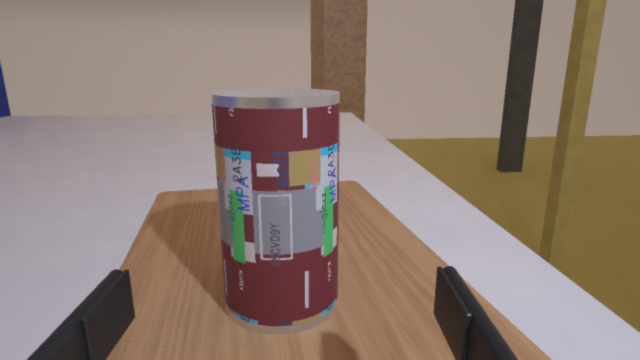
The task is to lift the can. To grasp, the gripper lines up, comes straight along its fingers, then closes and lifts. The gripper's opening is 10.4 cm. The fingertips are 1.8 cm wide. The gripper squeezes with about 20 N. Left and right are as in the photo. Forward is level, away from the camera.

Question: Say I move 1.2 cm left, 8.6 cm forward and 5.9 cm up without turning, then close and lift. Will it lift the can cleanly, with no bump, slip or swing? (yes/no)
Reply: yes

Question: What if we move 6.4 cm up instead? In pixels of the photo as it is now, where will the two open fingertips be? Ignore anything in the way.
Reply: (107, 103) and (449, 102)

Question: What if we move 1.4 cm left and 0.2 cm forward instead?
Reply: (94, 290) and (393, 287)
